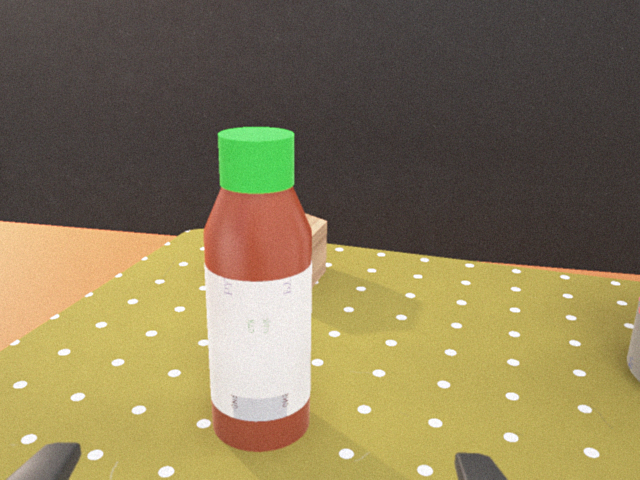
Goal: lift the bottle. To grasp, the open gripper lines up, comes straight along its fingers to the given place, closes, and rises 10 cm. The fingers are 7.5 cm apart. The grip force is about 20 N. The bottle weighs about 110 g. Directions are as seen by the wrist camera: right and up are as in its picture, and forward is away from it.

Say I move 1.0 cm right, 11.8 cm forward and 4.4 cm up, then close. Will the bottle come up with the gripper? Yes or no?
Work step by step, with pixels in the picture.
Open fingertips: [221, 234] and [415, 238]
Their height above the table: 8.8 cm
Way in: a finger hits the bottle at [215, 243].
Answer: No
